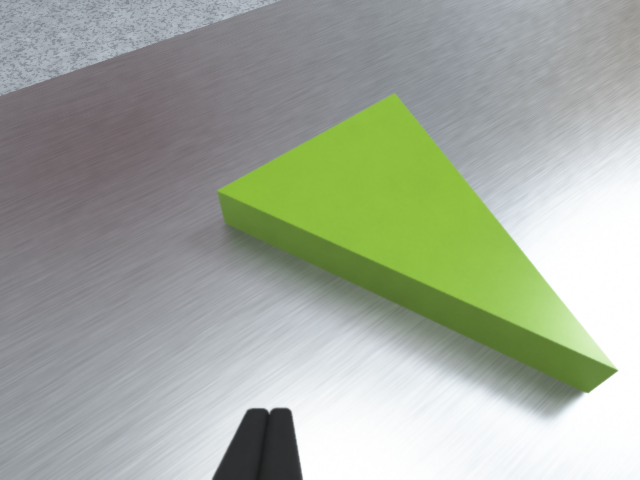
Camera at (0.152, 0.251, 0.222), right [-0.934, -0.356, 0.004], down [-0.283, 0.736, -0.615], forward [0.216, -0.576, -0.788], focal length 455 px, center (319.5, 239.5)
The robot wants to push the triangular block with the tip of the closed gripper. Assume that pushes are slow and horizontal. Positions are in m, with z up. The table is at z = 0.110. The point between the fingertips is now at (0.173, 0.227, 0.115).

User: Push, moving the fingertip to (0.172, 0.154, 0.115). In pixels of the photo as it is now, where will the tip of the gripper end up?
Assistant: (370, 204)

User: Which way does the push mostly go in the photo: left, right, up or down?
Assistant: up

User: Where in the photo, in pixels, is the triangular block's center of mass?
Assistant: (388, 212)

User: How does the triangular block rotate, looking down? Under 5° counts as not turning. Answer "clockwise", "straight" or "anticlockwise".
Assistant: clockwise

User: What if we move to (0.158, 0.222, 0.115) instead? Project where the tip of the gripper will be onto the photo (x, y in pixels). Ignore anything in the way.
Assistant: (341, 431)

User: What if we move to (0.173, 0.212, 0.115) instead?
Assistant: (294, 367)

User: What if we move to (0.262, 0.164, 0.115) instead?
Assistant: (113, 154)
